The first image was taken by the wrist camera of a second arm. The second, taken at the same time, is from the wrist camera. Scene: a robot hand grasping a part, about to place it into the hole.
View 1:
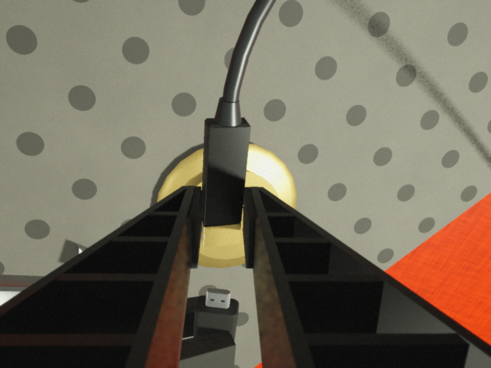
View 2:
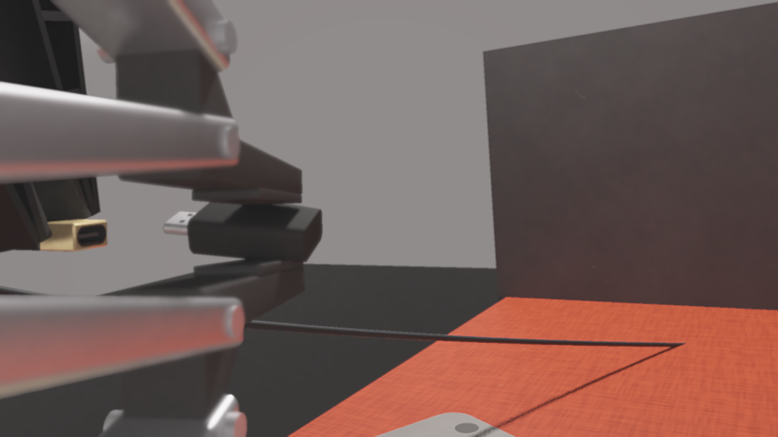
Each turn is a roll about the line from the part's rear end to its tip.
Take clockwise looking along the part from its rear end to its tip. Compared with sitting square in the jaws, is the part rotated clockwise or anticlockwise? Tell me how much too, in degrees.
anticlockwise, 22.8 degrees
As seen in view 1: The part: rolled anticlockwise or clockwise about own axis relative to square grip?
clockwise
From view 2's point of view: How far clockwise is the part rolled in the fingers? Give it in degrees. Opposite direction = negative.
-22.8
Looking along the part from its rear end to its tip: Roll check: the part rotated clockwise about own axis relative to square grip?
no
